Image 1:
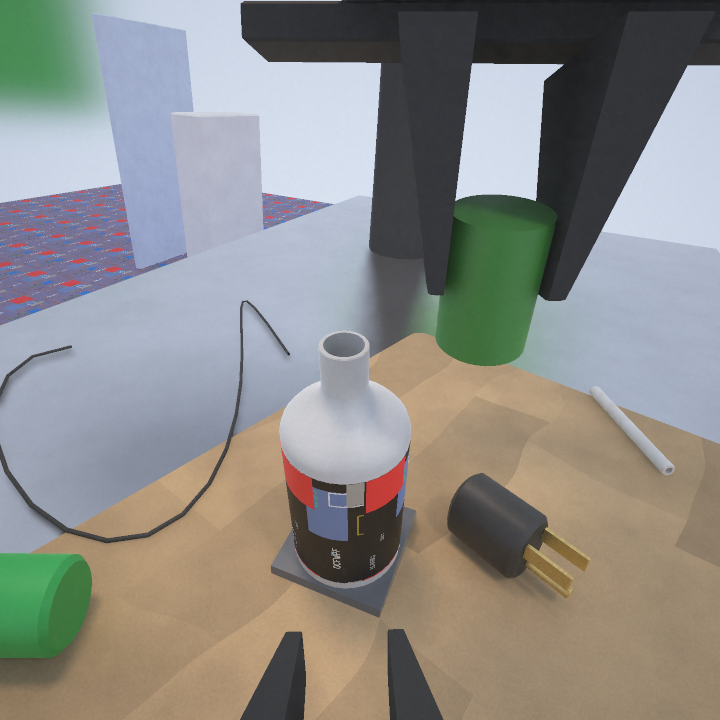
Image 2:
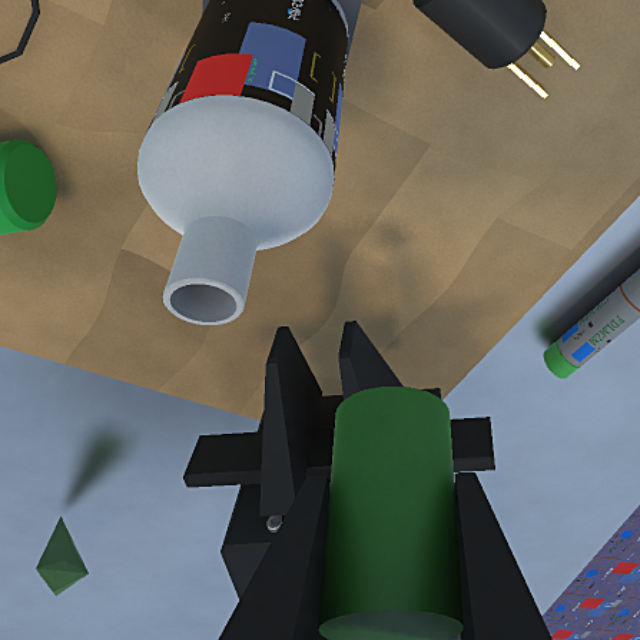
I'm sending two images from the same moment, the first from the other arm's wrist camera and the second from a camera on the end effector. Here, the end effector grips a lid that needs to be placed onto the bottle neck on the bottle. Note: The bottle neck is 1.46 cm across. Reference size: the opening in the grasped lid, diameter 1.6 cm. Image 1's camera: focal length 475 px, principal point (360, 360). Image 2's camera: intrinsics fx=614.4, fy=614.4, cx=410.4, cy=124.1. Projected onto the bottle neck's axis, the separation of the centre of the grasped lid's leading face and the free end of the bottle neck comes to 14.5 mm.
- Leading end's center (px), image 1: (479, 340)
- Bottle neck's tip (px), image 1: (344, 344)
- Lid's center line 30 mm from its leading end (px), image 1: (501, 215)
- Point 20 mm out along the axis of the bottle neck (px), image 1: (343, 281)
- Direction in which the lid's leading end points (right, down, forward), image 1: [0.00, 0.80, 0.60]
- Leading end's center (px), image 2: (392, 414)
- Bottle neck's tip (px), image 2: (203, 303)
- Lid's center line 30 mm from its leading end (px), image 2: (391, 622)
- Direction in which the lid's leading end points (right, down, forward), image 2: [-0.02, -0.63, 0.78]
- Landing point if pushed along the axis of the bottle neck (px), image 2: (392, 341)
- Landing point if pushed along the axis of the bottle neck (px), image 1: (469, 386)
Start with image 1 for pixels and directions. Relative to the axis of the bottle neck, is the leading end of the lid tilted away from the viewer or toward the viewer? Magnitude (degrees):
Toward, 0.4 deg
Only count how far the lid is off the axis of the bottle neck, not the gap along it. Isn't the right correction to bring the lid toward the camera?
No
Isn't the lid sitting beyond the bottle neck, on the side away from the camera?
No
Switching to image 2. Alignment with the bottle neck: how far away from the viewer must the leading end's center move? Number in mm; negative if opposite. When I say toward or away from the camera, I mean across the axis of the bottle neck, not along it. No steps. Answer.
-8
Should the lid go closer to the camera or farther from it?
Closer
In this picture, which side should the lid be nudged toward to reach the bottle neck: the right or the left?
It should be nudged toward the left.
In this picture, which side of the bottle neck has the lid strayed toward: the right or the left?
It has strayed toward the right.
